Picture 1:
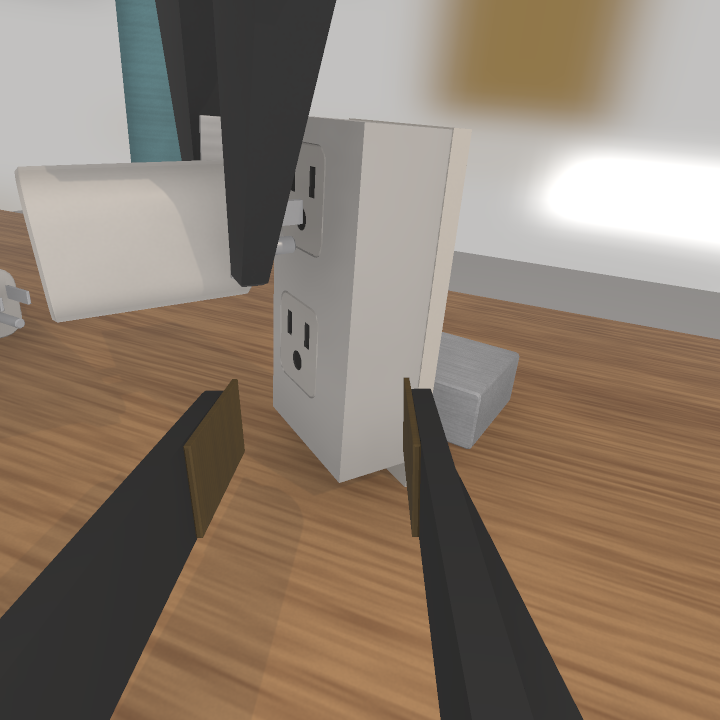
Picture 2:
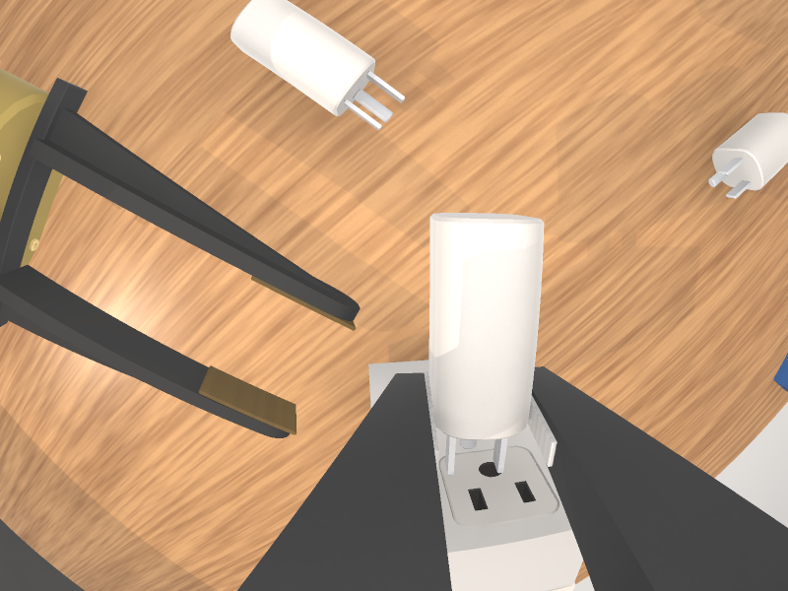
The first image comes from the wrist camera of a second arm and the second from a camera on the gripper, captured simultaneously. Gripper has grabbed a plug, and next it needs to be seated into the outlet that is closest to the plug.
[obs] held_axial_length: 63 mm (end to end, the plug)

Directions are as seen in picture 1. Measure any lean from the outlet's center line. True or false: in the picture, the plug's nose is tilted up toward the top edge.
True
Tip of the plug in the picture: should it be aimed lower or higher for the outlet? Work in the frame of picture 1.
lower
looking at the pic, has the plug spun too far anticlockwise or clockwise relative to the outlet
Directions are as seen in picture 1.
clockwise
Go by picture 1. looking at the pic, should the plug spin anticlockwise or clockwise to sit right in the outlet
anticlockwise
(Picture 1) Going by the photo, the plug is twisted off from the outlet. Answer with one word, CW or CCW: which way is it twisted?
CW
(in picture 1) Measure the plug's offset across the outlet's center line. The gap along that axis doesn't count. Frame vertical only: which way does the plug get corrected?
Toward the top
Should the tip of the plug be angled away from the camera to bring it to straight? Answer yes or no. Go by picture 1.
yes
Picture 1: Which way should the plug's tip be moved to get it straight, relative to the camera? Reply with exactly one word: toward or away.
away
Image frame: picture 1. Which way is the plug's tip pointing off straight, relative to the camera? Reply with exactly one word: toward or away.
toward
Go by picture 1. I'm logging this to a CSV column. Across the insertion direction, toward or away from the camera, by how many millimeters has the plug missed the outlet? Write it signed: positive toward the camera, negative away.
5
